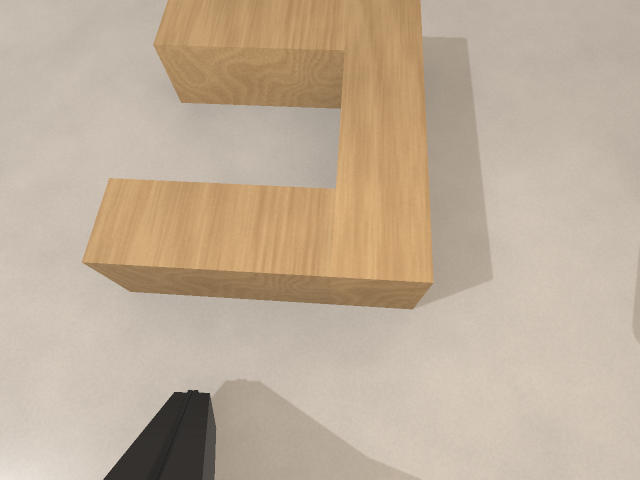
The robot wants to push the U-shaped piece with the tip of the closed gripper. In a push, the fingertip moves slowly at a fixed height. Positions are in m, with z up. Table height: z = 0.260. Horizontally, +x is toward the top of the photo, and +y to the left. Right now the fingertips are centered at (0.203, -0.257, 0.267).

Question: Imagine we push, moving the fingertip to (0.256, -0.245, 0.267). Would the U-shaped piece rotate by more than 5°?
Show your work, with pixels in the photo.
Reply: The push goes from (197, 407) to (181, 231).
In the photo, it goes mostly up.
The center of mass is at (303, 140). Projected to the push's height, it's at (304, 153).
The push's line passes left of the center of mass.
Pushing up, left of the center of mass, turns it clockwise.
Answer: Yes
